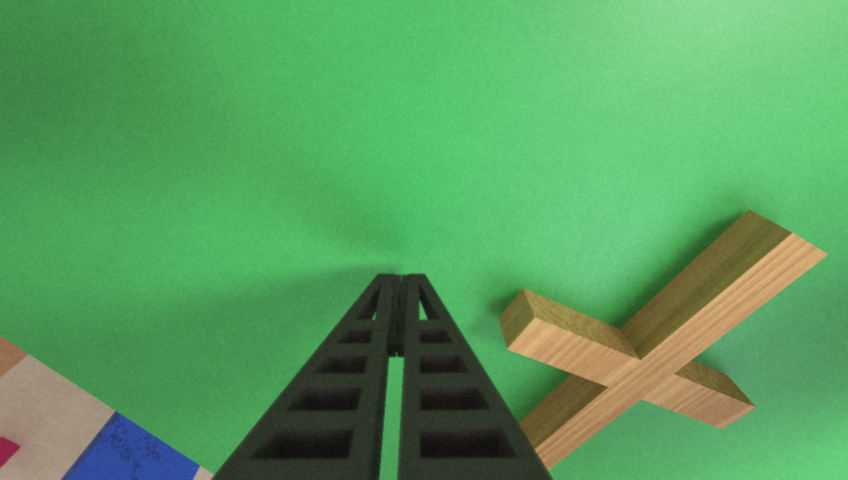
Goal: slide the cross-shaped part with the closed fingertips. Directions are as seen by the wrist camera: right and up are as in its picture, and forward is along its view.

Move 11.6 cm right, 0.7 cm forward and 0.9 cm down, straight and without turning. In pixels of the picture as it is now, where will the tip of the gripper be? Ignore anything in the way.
[753, 305]

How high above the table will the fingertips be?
1.0 cm

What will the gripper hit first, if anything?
The cross-shaped part

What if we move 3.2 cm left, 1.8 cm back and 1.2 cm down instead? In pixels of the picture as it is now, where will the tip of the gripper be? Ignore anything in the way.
[272, 332]

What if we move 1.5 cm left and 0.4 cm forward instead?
[356, 278]
